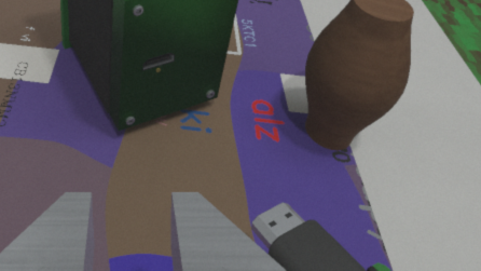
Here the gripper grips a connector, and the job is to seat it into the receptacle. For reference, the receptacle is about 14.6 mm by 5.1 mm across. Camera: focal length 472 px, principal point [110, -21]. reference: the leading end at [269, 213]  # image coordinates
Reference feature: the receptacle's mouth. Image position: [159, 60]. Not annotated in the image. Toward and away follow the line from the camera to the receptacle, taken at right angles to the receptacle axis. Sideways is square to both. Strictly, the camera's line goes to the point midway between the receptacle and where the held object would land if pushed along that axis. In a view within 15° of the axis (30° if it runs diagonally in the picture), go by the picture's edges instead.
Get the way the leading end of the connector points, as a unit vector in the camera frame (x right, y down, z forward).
[-0.43, -0.37, 0.82]

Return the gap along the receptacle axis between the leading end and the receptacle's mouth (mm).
75.1

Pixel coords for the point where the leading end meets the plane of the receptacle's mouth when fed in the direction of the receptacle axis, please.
[154, 54]

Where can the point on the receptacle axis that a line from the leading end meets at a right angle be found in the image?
[272, 219]

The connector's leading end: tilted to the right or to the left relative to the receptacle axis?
left

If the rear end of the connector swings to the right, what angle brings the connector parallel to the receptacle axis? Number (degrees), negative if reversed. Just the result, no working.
-7.2

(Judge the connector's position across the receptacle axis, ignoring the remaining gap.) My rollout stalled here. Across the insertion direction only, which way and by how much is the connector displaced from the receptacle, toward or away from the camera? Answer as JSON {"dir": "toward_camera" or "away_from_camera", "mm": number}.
{"dir": "toward_camera", "mm": 5.2}

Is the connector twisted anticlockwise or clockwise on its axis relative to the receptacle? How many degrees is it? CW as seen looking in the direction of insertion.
0.0°
